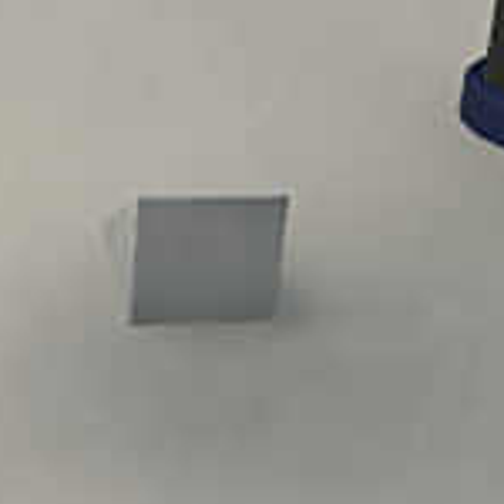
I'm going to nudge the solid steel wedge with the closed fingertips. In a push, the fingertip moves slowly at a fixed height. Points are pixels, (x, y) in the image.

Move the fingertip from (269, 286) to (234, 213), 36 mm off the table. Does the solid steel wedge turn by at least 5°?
Yes.

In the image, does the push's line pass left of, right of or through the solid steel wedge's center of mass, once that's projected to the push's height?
Right of it

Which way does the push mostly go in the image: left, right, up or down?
up
